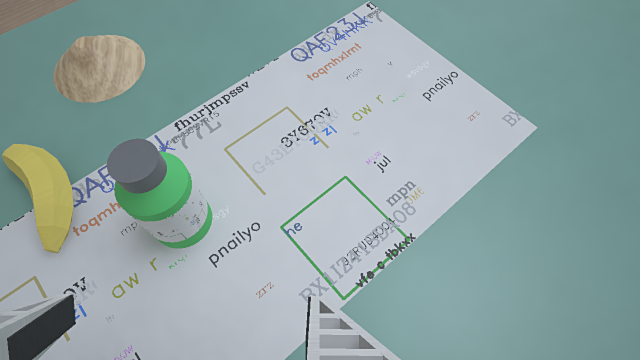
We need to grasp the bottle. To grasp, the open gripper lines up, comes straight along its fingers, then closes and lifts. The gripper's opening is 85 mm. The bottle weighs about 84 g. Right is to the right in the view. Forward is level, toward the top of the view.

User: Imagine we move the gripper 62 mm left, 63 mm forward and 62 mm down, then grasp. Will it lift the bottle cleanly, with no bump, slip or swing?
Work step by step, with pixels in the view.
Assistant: Open fingertips: (56, 212) and (204, 213)
Their height above the table: 69 mm
Way in: clear.
Between the pads: nothing. They close 1 mm short of it.
Answer: No.
